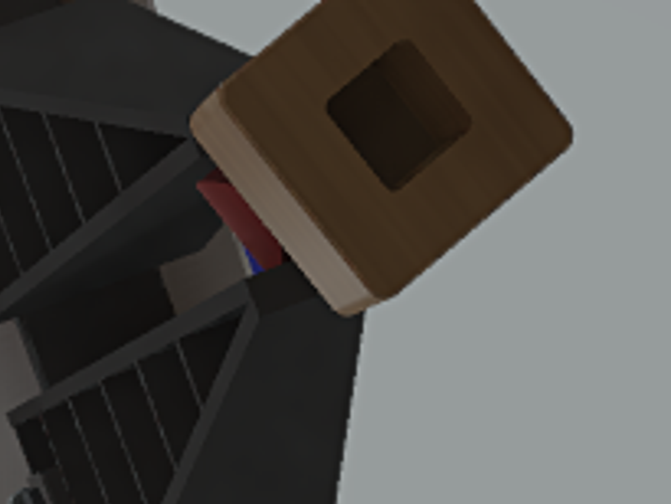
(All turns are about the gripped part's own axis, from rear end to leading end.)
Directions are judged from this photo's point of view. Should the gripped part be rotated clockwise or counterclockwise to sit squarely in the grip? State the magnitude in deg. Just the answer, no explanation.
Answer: 20 degrees clockwise

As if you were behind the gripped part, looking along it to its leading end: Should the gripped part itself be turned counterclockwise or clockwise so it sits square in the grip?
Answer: Counterclockwise

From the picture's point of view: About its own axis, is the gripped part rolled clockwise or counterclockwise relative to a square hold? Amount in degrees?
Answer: 20 degrees counterclockwise

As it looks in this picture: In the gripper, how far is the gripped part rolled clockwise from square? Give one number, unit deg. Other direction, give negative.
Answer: -20
